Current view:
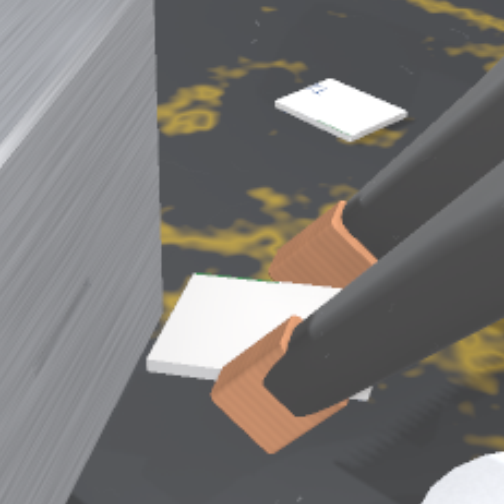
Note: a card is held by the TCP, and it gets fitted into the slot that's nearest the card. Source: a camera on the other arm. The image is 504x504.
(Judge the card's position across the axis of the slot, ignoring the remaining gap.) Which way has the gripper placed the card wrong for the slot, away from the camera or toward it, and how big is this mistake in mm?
Away from the camera, 9.6 mm.

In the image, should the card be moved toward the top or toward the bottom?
Bottom

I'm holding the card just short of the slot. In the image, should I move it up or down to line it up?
down

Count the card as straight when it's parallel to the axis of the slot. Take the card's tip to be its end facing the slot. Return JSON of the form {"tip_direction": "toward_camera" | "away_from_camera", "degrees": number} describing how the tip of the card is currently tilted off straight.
{"tip_direction": "away_from_camera", "degrees": 3}

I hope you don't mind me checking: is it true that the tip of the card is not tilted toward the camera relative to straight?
Yes

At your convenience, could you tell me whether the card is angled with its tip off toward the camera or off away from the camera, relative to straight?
Away

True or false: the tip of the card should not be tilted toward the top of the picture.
False

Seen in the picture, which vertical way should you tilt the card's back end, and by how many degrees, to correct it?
Down, 2°

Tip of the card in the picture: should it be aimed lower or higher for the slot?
higher
